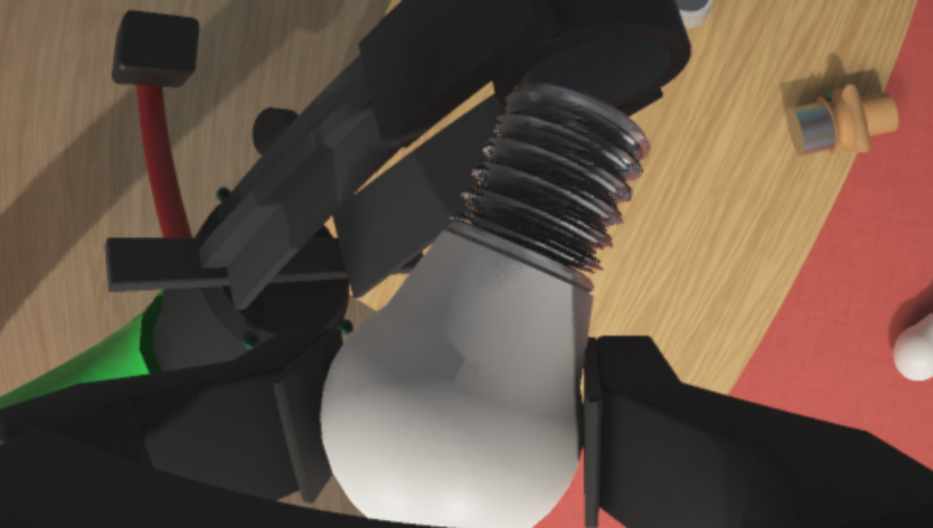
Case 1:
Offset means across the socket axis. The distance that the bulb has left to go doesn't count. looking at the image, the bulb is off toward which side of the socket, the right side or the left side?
the left side
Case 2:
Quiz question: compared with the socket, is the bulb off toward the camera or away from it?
Toward it
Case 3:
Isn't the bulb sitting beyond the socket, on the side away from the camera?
No
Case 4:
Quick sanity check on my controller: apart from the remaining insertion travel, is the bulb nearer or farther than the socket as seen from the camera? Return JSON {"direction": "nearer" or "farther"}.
{"direction": "nearer"}
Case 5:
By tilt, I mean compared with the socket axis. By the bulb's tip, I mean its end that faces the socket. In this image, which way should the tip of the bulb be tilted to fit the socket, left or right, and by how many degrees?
Left, 35 degrees
